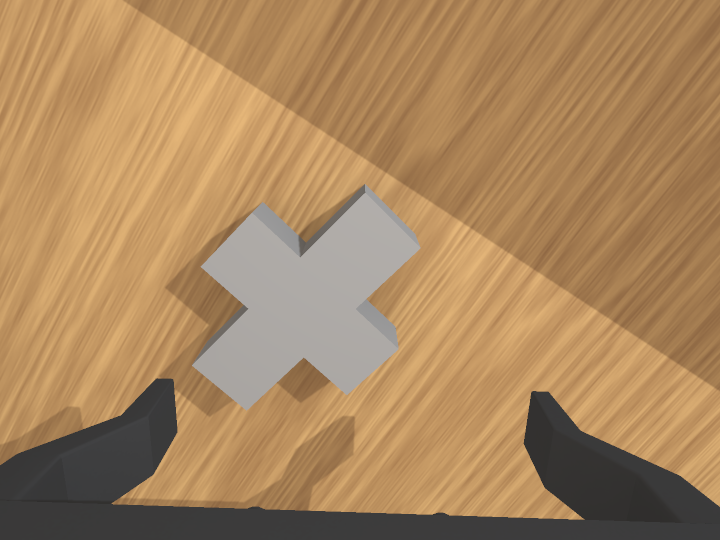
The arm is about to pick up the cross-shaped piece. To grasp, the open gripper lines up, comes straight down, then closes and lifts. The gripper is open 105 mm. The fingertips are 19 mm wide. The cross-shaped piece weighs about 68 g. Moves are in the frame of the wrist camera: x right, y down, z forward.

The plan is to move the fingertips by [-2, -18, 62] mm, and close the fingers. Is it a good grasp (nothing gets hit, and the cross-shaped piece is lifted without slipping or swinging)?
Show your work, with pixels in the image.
Open fingertips: [223, 324] and [476, 332]
Their height above the table: -5 mm
Way in: a finger hits the cross-shaped piece at [207, 372].
Answer: No.

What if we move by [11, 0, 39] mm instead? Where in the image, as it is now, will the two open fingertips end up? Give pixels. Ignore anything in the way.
[241, 379] and [524, 389]

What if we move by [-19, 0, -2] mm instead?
[108, 407] and [463, 420]
